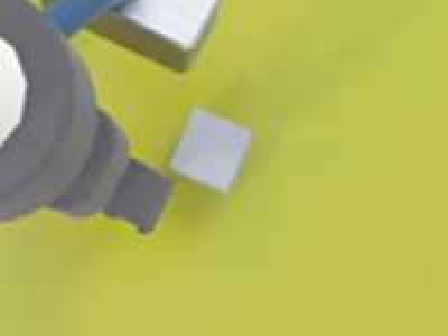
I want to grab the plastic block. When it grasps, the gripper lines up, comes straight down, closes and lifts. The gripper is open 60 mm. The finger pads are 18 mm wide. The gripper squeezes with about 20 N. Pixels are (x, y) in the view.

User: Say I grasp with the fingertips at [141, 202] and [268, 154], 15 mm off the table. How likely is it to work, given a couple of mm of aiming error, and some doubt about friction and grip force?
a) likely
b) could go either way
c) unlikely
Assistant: b
